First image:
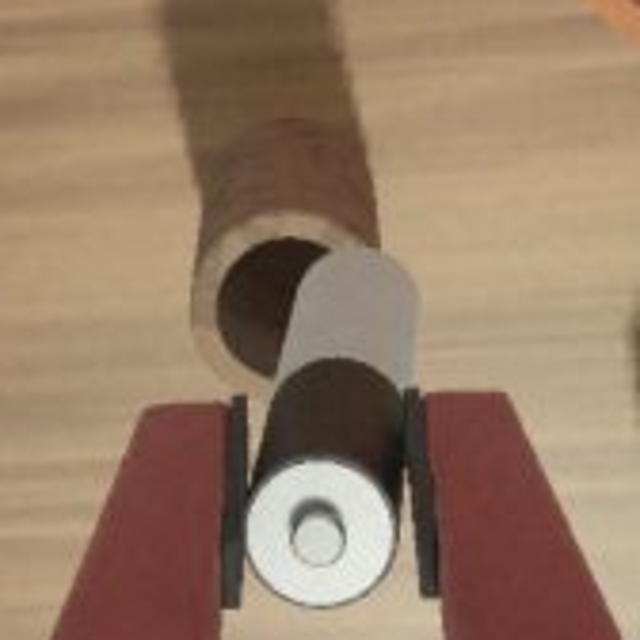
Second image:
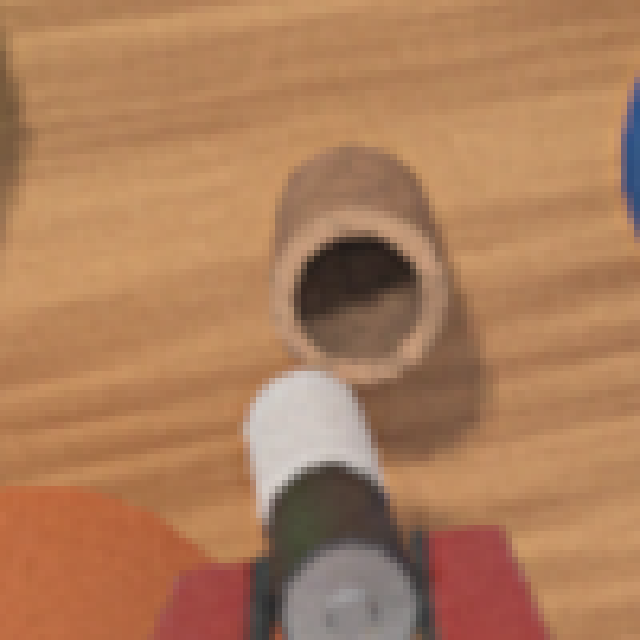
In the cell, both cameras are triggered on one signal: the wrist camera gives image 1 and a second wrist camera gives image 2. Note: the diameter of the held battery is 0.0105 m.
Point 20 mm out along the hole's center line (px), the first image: (287, 389)
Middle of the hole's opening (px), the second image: (358, 298)
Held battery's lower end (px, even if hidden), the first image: (359, 307)
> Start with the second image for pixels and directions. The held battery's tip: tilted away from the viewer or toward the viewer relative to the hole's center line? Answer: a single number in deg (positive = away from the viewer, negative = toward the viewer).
+1
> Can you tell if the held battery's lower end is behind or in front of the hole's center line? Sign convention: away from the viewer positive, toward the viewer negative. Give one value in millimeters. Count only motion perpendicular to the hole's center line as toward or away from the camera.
+6.8
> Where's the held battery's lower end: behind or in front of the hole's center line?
Behind
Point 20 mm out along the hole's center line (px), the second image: (362, 356)
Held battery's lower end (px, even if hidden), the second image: (304, 426)
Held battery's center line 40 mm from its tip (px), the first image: (323, 507)
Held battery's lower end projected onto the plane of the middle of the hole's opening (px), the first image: (354, 239)
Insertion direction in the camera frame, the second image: [-0.05, -0.05, 1.00]
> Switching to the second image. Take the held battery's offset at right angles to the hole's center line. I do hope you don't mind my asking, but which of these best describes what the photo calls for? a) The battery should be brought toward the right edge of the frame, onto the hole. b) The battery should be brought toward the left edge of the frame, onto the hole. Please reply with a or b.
a
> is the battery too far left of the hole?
yes
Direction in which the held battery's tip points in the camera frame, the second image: [-0.13, -0.04, 0.99]
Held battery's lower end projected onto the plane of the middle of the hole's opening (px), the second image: (305, 366)
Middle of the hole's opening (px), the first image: (288, 308)
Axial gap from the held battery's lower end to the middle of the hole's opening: 18.6 mm
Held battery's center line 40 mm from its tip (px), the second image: (345, 591)
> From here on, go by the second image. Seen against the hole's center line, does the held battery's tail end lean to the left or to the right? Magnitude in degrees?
Right, 5°
